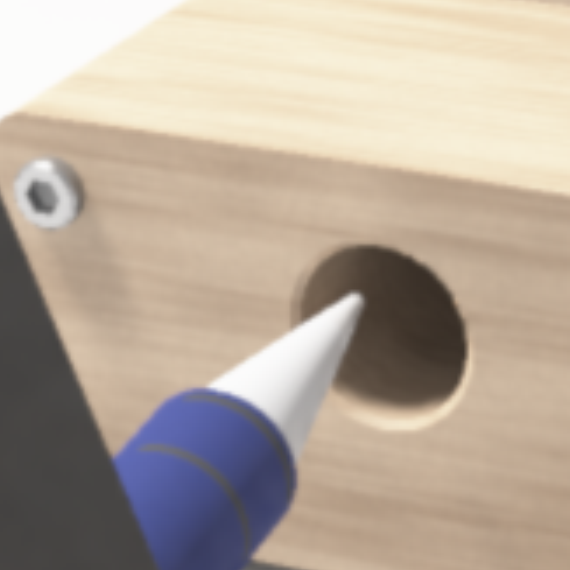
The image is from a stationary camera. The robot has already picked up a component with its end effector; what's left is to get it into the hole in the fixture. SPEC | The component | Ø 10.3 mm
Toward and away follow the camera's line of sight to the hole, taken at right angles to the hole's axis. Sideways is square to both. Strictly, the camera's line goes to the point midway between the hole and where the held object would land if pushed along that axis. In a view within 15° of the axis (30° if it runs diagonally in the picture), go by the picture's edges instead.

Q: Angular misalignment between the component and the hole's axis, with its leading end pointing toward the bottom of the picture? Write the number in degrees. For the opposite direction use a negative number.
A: -6

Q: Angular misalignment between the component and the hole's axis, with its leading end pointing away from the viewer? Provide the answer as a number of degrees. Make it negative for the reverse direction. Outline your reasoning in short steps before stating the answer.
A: If it were straight, the component would be seen about 36° from end-on
It's seen about 34° from end-on
Its rear end leans 36 - 34 = 2° toward the viewer, so its leading end points away from the viewer
Answer: +2

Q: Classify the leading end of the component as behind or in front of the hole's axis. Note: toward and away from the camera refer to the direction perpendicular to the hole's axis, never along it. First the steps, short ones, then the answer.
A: Leading end at x=356, y=301, hole at x=379, y=335
Gap along the axis ≈ 2.7 mm
Pushed straight in, it lands at x=374, y=286
Its miss has a component of 27.0 px toward the viewer
Scale that way ≈ 12.1 px/mm
Offset = 27.0 / 12.1 = 2.2 mm
Answer: in front
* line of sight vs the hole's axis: 36 deg
